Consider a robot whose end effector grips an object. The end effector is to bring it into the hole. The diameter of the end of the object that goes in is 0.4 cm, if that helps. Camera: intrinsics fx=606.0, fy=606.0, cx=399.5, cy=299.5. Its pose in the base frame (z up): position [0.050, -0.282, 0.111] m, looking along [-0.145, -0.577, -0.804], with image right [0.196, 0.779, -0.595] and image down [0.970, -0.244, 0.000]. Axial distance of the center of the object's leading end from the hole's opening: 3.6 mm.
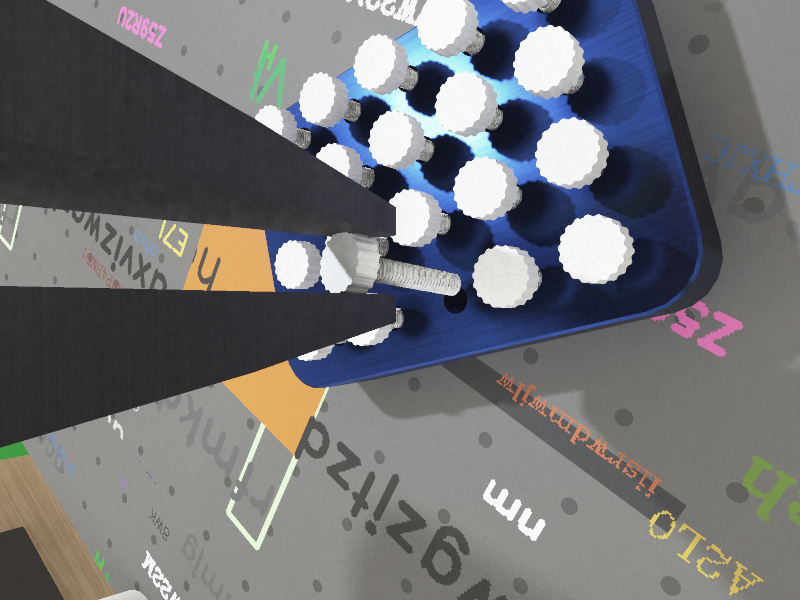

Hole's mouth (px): x=455, y=299
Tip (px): x=453, y=284
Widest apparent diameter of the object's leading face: 22 px
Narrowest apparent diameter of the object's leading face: 16 px
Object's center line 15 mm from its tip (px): x=387, y=271
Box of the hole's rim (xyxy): [443, 285, 467, 313]
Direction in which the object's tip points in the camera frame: [0.74, 0.12, 0.66]
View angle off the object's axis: 44 degrees
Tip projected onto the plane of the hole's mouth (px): x=464, y=285
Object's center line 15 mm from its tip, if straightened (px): x=402, y=282
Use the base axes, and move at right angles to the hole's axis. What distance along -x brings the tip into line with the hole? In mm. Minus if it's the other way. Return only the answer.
-2.1
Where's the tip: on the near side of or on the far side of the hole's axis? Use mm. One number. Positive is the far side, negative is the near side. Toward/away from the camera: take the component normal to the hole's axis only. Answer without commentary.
-1.7
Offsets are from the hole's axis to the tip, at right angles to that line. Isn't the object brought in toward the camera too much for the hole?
Yes
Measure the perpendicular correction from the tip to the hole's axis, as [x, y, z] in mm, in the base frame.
[2.1, -2.4, 0.0]
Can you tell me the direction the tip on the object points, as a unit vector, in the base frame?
[0.17, 0.17, -0.97]
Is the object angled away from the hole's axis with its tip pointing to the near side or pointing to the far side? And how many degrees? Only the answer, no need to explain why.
12 degrees to the near side
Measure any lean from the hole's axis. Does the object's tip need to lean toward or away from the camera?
It needs to lean away from the camera.
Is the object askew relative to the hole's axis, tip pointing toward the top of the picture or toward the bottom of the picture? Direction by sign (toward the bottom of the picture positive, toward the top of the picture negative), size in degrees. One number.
7
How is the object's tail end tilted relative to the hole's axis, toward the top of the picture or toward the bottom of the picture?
Up
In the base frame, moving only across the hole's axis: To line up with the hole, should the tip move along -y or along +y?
-y
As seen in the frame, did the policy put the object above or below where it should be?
Above
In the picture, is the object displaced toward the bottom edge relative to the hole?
No
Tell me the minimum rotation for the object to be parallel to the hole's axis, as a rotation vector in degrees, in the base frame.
[-10, 10, 0]
